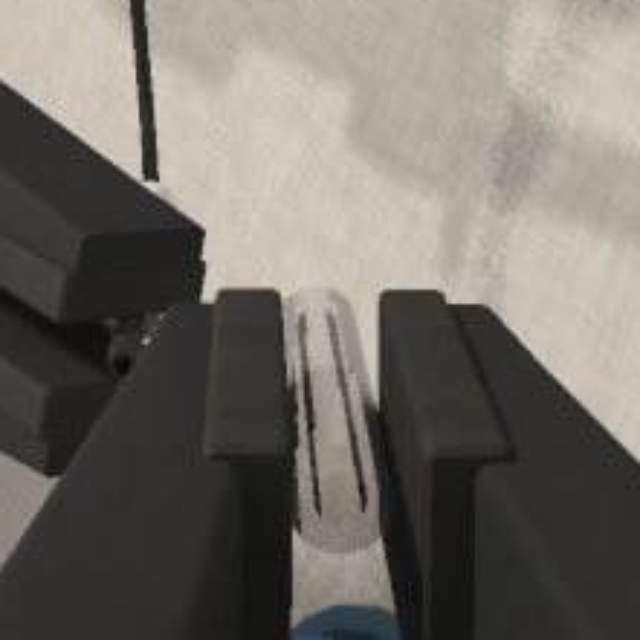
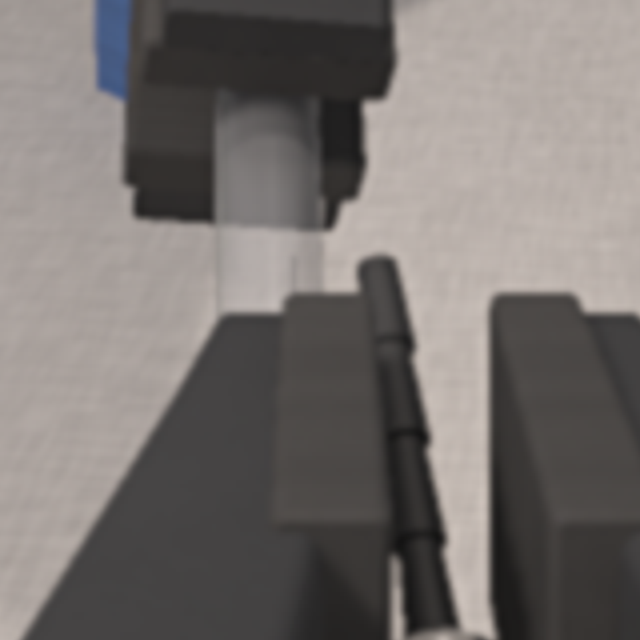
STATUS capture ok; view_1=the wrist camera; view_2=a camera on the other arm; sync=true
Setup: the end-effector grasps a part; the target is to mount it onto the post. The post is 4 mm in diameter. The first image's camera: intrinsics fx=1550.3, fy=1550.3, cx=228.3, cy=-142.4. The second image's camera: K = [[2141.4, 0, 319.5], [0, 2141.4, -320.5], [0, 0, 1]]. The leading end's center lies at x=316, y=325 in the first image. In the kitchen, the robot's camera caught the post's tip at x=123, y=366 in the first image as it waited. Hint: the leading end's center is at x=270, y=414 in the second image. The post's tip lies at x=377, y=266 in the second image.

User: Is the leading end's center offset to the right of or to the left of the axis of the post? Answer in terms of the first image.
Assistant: right

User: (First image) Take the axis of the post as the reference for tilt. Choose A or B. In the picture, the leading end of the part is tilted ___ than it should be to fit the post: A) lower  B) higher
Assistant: B

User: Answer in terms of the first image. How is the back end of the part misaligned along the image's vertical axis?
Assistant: Tilted down

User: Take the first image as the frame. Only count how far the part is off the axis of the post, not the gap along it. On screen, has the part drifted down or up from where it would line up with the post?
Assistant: Up

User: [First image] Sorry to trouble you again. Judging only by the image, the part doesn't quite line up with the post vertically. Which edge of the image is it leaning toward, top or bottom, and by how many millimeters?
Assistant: Top, 5 mm

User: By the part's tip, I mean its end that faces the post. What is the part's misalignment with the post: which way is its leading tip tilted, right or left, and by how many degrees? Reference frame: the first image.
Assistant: Right, 2 degrees
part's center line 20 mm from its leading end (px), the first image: x=325, y=387
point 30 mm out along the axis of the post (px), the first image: x=109, y=448
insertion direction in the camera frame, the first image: [-0.02, 0.07, 1.00]
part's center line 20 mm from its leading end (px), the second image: x=268, y=204
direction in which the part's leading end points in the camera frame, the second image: [0.03, 0.67, -0.75]
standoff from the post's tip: 1 mm
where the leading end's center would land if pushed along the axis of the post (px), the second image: x=272, y=429
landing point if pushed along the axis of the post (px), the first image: x=315, y=323

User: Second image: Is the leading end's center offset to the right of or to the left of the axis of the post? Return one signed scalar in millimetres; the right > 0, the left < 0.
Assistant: -10

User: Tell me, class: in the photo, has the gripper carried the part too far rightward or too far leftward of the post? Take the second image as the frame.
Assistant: It has carried it too far leftward.

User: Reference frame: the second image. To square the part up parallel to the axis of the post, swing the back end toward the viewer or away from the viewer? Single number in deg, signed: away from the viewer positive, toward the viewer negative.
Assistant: 1
